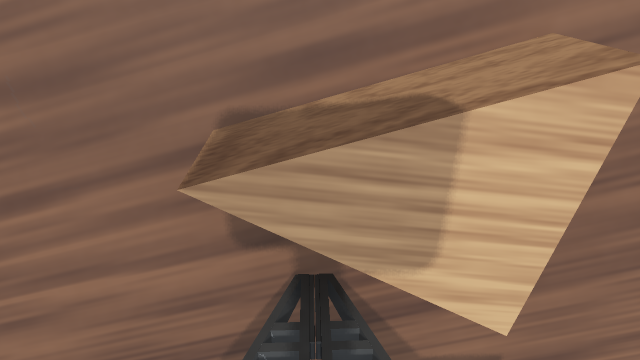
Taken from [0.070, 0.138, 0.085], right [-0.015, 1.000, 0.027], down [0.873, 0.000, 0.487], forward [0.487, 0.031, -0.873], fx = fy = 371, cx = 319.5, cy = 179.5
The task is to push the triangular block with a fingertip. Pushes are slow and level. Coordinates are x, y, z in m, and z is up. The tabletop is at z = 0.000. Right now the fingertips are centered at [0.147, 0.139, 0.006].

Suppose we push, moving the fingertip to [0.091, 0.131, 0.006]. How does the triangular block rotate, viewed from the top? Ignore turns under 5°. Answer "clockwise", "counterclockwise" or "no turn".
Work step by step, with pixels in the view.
The push goes from [314, 281] to [276, 84].
In the view, it goes mostly up.
The center of mass is at [424, 178]. Projected to the push's height, it's at [415, 162].
The push's line passes left of the center of mass.
Pushing up, left of the center of mass, turns it clockwise.
Answer: clockwise

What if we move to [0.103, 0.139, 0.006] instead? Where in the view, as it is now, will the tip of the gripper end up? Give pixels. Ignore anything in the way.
[315, 139]
